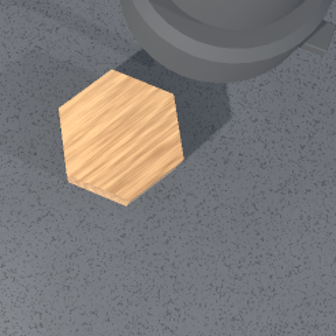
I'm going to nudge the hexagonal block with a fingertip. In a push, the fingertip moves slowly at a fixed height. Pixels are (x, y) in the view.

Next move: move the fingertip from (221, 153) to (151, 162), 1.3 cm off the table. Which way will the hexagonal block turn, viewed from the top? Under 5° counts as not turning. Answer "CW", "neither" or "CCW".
CW

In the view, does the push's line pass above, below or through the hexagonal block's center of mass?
Below it

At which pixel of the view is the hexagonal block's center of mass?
(119, 139)
